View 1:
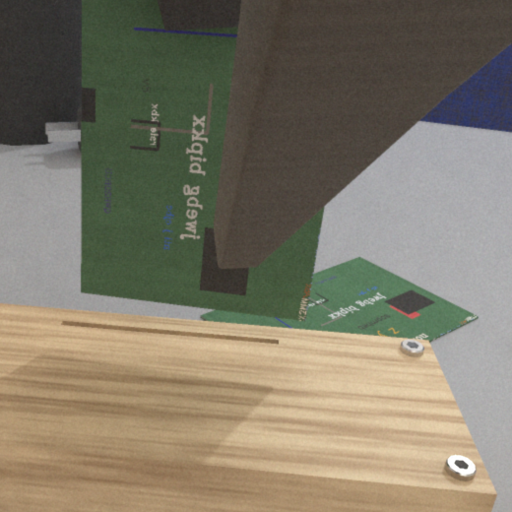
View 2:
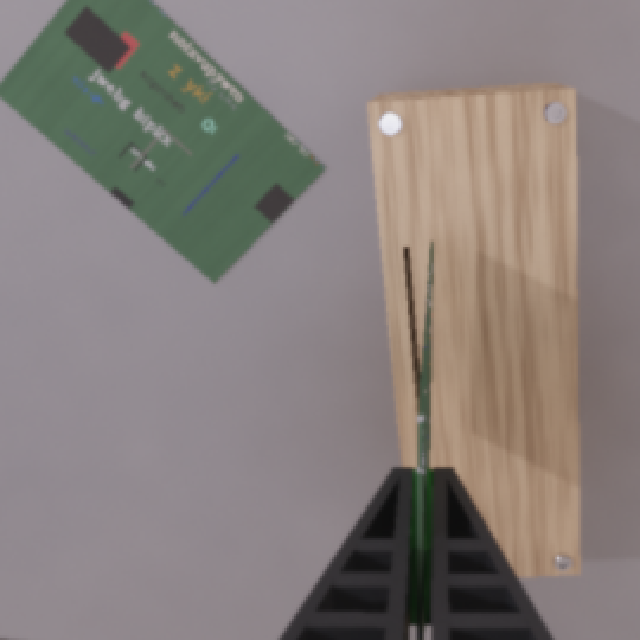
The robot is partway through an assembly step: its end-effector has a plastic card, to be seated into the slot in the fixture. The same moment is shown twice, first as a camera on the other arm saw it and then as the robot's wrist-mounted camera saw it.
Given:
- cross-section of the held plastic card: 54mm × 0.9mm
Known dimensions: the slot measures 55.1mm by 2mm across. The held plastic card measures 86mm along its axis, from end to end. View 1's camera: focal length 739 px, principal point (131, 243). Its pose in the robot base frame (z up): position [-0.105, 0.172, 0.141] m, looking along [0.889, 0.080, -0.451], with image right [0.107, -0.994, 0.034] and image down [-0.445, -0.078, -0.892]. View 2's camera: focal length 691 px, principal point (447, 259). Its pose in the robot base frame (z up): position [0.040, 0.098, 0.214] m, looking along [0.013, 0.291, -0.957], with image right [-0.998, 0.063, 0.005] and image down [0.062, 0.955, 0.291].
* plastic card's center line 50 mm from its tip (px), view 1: (207, 102)
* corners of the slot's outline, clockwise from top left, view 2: (402, 248), (409, 248), (424, 427), (417, 427)
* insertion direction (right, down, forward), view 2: [-0.01, -0.29, 0.96]
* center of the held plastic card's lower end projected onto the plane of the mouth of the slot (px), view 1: (187, 345)
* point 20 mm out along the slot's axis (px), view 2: (410, 373)
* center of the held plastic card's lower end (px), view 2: (430, 340)
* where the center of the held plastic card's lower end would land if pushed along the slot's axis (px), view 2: (431, 324)
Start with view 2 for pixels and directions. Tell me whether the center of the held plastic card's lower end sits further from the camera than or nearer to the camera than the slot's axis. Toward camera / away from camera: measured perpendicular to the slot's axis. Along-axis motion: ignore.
nearer
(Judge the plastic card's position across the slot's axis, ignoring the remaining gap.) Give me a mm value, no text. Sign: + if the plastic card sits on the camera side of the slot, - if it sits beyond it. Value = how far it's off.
6
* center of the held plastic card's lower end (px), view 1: (190, 306)
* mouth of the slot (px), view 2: (414, 341)
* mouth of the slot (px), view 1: (168, 332)
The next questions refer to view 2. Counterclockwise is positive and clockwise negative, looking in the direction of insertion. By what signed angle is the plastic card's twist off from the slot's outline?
-5°
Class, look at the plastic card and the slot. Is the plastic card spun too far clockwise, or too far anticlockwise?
clockwise
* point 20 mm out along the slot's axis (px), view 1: (173, 262)
